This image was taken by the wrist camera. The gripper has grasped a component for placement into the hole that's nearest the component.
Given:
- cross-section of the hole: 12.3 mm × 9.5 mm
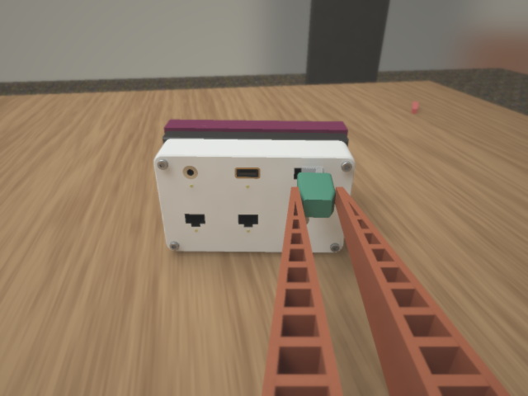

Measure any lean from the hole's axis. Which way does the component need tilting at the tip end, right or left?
Left

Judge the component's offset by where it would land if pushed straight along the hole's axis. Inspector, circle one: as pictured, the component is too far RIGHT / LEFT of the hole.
Right

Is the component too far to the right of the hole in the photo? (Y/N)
Y

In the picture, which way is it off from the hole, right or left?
right

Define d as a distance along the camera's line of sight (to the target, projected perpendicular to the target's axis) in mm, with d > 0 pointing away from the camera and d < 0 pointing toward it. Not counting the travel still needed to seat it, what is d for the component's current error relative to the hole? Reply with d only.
-2
